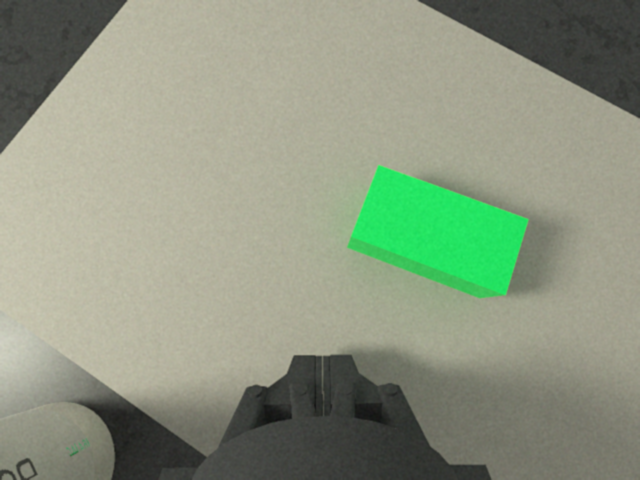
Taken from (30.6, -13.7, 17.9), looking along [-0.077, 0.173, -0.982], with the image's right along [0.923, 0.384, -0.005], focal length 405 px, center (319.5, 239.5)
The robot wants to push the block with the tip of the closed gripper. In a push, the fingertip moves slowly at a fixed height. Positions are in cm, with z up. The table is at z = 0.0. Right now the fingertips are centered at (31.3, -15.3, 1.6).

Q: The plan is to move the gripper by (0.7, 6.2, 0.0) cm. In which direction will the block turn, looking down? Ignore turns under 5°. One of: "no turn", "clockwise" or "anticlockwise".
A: clockwise

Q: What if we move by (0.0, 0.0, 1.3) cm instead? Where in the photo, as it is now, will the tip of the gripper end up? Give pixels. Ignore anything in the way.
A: (322, 369)

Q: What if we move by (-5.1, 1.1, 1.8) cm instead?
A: (201, 285)
